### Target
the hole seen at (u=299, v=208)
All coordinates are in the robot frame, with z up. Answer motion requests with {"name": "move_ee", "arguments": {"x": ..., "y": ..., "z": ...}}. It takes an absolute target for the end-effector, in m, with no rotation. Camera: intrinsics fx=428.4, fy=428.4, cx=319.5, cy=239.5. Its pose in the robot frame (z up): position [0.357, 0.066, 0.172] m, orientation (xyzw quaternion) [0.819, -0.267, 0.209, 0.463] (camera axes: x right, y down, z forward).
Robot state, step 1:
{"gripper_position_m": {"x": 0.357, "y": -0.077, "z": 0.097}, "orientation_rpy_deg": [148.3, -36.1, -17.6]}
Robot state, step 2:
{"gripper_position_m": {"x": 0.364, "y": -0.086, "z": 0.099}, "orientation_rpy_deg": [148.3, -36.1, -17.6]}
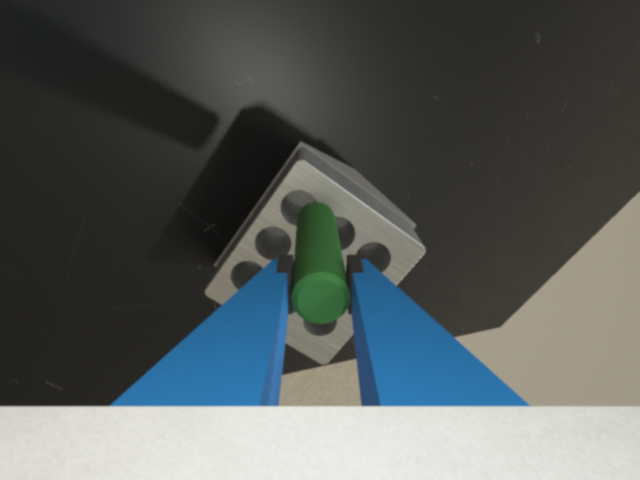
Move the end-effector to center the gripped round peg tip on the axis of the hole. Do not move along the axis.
{"name": "move_ee", "arguments": {"x": 0.359, "y": -0.081, "z": 0.092}}

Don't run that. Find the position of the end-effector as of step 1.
{"x": 0.357, "y": -0.077, "z": 0.097}

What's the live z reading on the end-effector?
0.099 m
